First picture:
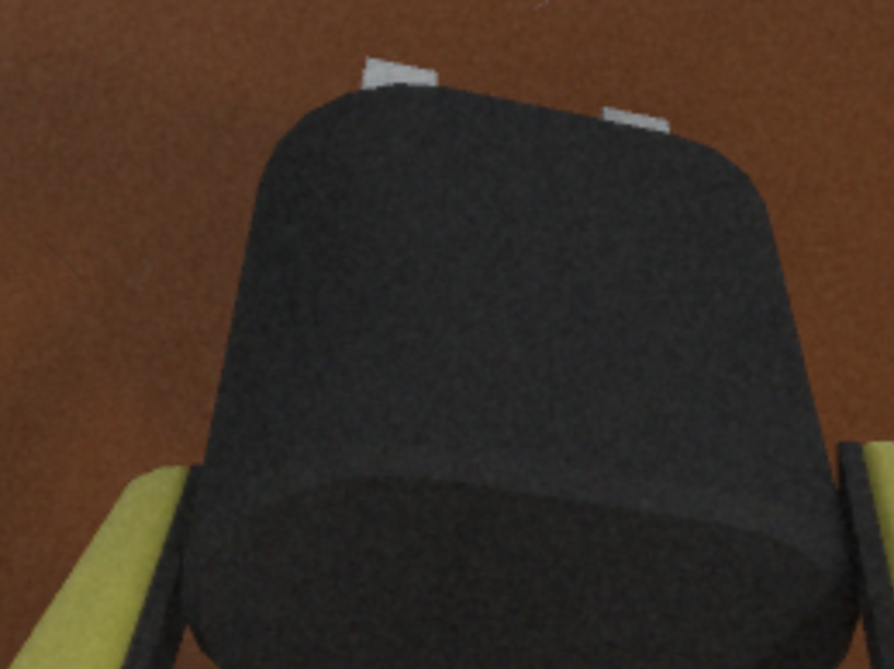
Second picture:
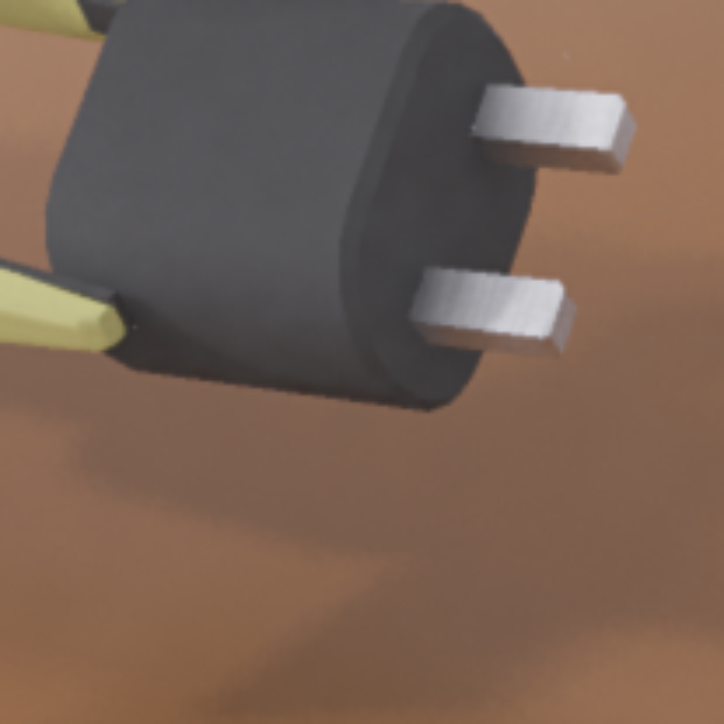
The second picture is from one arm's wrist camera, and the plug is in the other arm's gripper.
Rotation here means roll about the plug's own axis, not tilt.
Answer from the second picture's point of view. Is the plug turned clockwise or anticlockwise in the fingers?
anticlockwise
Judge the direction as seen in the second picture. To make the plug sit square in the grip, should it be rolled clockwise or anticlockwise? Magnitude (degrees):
clockwise, 19°
